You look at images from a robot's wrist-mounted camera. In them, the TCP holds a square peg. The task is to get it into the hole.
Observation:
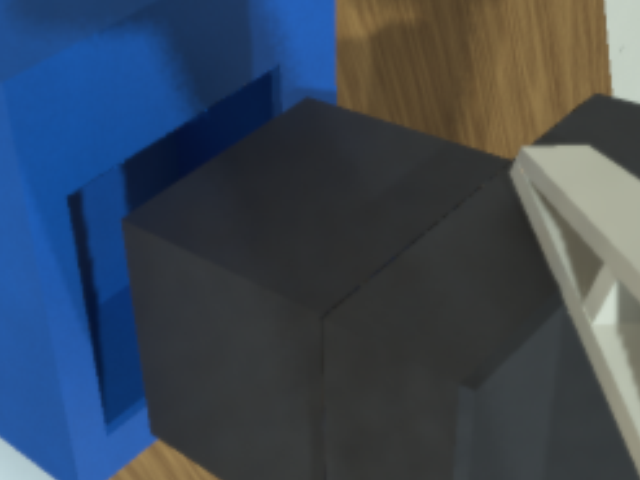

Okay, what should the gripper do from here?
Move the square peg 2 mm away from the camera. Then push it straight in.
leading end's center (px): (228, 265)
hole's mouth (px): (192, 251)
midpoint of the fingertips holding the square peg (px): (472, 337)
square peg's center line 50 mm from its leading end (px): (556, 421)
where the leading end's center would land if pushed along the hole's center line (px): (187, 246)
